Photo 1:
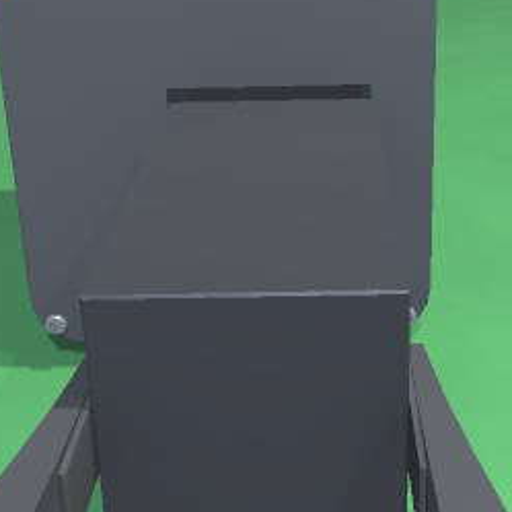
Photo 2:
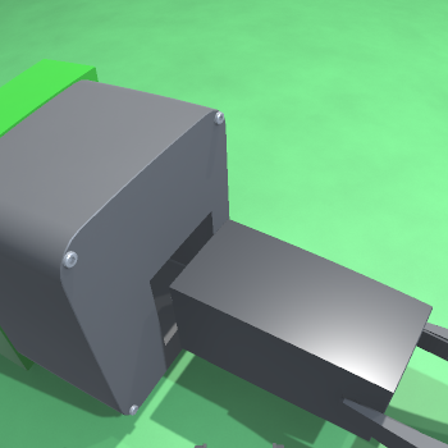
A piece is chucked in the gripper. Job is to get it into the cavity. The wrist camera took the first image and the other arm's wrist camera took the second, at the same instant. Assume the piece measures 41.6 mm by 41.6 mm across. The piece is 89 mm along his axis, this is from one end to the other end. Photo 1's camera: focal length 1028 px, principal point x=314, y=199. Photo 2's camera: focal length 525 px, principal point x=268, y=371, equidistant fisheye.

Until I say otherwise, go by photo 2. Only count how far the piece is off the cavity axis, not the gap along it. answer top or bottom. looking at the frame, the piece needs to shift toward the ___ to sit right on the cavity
bottom
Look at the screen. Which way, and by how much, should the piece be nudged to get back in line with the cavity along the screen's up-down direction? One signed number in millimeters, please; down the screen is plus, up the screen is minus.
+0.8 mm
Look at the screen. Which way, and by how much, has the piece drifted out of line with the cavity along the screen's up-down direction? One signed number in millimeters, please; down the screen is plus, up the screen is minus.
-0.8 mm
